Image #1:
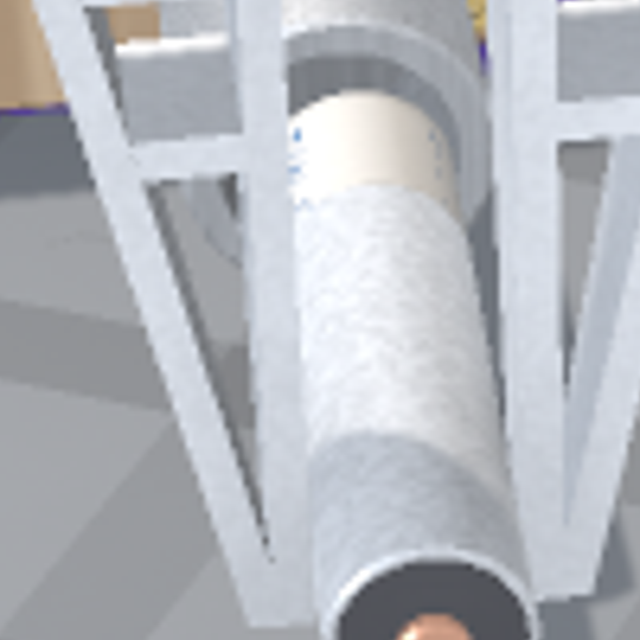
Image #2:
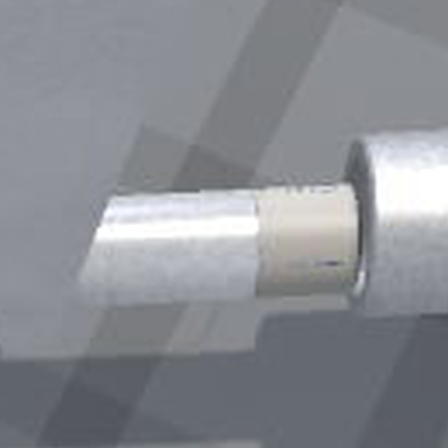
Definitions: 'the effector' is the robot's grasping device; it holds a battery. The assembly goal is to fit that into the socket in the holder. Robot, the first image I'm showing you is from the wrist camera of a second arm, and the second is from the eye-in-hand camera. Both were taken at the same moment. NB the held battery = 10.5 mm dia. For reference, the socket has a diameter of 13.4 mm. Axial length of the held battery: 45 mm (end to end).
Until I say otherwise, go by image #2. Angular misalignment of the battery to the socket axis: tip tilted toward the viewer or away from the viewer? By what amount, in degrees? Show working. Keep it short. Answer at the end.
If it were straight, the battery would be seen about 79° from end-on
It's seen about 80° from end-on
Its back end leans 80 - 79 = 1° away from the viewer, so its tip points toward the viewer
So: toward, 1°
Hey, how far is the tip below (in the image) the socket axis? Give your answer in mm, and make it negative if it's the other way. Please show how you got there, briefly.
Tip at [353, 239], socket at [355, 227]
Gap along the axis ≈ 0.2 mm
Pushed straight in, it lands at [355, 239]
Its miss has a component of 11.6 px toward the bottom of the picture
Scale that way ≈ 10.43 px/mm
Offset = 11.6 / 10.43 = 1.1 mm
So: 1.1
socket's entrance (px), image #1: [339, 160]
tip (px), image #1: [357, 171]
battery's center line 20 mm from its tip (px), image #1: [389, 370]
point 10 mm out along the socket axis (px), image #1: [356, 255]
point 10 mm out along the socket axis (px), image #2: [255, 233]
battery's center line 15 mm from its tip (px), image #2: [202, 246]
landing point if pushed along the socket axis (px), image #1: [356, 169]
